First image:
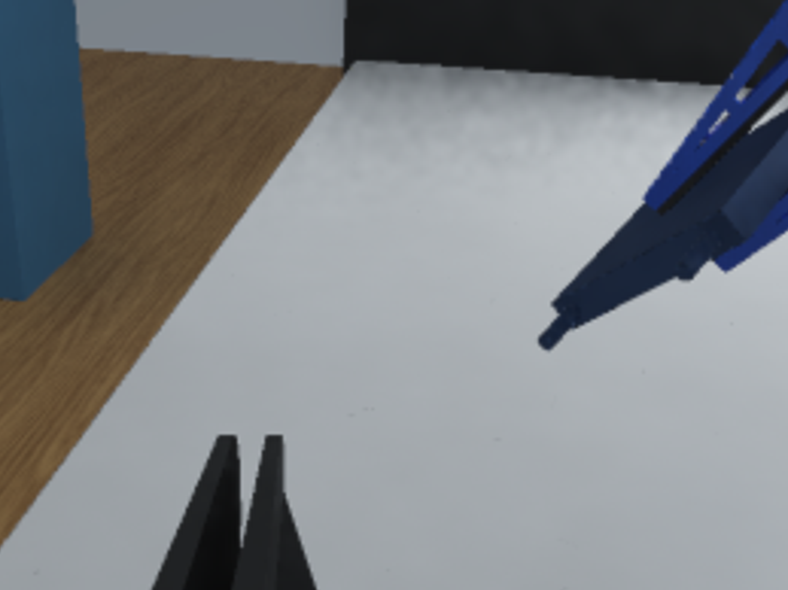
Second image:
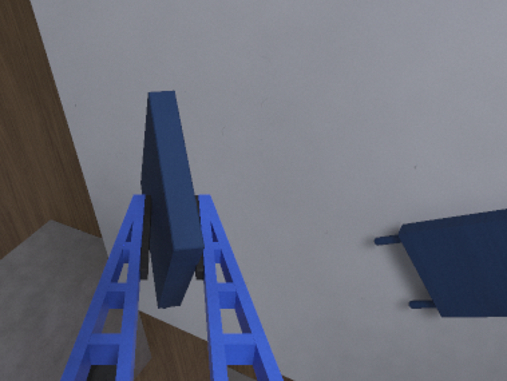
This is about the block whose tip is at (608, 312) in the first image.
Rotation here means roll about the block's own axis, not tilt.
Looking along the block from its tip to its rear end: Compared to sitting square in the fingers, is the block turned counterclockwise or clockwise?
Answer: clockwise

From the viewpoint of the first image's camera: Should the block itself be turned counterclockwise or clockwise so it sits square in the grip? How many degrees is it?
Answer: counterclockwise, 9°

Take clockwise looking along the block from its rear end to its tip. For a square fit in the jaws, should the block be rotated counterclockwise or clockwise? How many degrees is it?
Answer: clockwise, 9°

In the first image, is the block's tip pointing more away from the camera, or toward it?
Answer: toward
